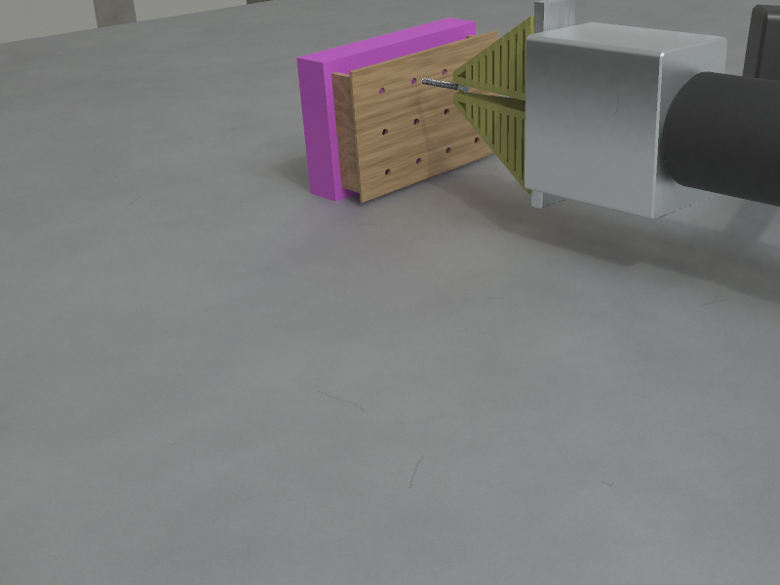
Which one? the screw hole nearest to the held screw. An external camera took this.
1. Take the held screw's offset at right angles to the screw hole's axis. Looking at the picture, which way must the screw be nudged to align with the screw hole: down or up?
Down

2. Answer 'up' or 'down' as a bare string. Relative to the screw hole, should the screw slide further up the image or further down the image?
down

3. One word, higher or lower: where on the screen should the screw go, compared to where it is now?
lower

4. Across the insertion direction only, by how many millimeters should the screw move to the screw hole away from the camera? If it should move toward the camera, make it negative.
+1.1 mm

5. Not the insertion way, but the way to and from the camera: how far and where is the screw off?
1.1 mm too close to the camera

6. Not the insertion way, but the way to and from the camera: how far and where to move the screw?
1.1 mm farther from the camera
